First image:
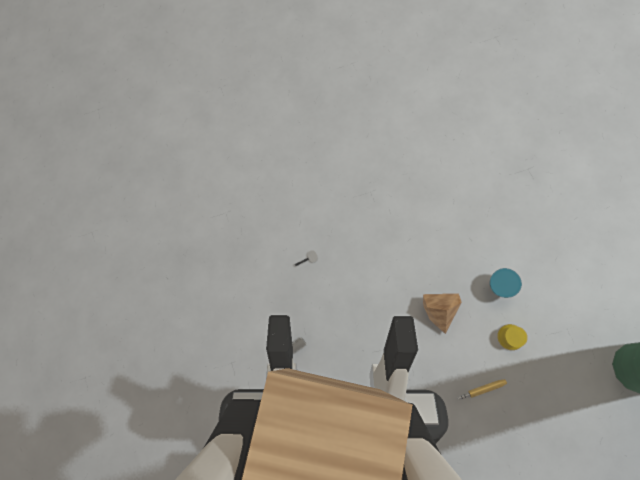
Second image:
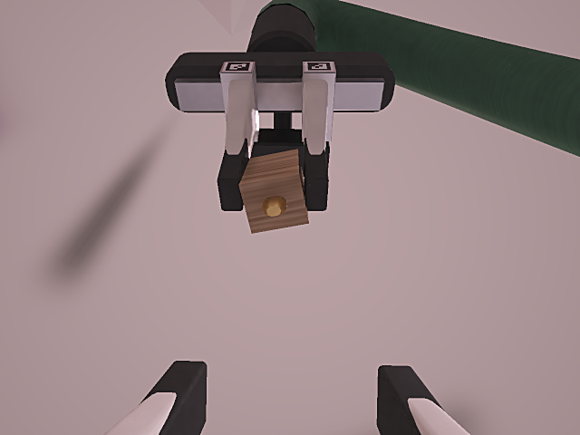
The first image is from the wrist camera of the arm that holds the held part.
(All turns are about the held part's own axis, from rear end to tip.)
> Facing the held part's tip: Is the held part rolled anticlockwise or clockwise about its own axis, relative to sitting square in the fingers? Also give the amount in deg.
Anticlockwise, 11 degrees
